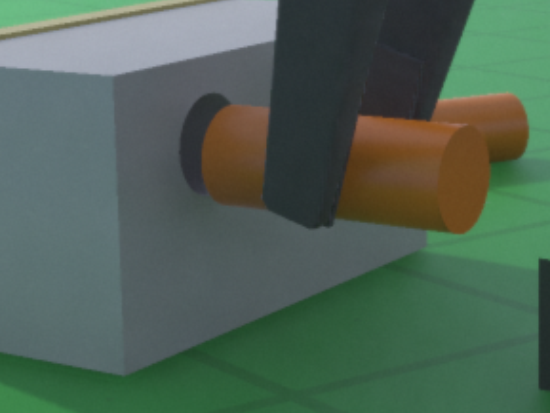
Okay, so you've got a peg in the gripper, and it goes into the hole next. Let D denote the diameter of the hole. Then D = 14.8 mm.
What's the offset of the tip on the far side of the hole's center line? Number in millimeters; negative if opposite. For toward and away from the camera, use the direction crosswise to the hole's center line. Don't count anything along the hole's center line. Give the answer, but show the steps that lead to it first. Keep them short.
Tip at [231, 155], hole at [210, 144]
Gap along the axis ≈ 3.3 mm
Pushed straight in, it lands at [212, 153]
Its miss has a component of 2.7 px farther from the camera
Scale that way ≈ 4.05 px/mm
Offset = 2.7 / 4.05 = 0.7 mm
=> 0.7
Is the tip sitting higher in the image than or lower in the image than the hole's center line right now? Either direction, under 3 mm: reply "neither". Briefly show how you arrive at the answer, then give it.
Tip at [231, 155], hole at [210, 144]
Gap along the axis ≈ 3.3 mm
Pushed straight in, it lands at [212, 153]
Its miss has a component of 8.6 px down in the image
Scale that way ≈ 7.0 px/mm
Offset = 8.6 / 7.0 = 1.2 mm
=> neither
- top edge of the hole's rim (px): [215, 92]
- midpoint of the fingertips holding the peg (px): [333, 204]
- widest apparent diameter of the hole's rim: 103 px
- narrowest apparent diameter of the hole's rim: 60 px
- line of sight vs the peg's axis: 55°
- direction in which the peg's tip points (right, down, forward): [-0.83, -0.08, 0.55]
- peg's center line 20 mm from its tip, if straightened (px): [351, 167]
